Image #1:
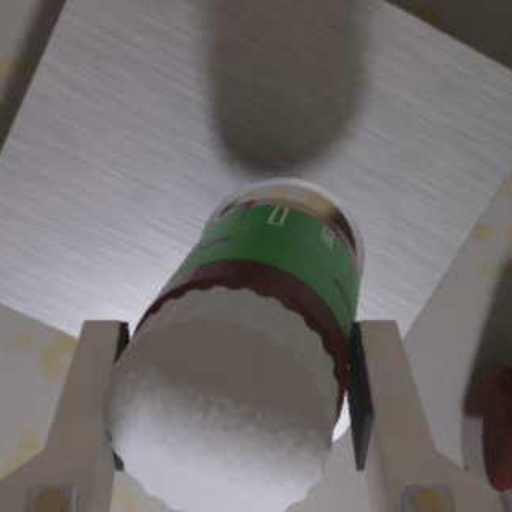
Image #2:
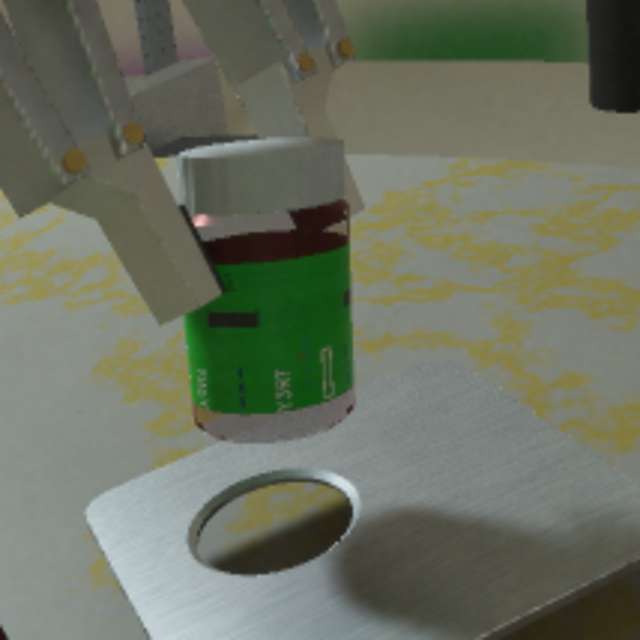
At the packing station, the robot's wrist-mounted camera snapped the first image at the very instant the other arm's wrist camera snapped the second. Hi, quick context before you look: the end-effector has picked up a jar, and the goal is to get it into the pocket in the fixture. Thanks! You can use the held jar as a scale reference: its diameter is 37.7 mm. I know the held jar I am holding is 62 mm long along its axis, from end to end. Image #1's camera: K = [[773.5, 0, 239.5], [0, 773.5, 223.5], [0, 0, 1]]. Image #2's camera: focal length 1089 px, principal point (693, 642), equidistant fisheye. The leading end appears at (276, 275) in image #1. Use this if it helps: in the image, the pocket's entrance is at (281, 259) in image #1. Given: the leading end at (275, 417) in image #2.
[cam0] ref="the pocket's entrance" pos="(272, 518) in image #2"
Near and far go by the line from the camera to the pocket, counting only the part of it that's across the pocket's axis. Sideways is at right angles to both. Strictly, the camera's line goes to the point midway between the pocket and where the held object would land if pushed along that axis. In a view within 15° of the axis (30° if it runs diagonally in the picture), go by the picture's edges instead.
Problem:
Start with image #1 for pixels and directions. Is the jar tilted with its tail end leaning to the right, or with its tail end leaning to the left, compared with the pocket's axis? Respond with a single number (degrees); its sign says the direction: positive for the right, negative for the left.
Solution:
-12
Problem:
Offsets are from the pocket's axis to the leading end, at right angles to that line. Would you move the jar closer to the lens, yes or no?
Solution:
No
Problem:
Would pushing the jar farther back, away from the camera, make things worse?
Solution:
No
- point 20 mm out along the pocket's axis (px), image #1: (285, 287)
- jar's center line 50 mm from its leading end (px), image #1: (231, 385)
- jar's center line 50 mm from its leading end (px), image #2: (262, 201)
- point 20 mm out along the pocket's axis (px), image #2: (255, 450)
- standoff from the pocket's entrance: 28.9 mm
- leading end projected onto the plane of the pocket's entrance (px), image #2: (298, 518)
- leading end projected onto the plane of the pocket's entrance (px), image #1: (271, 236)
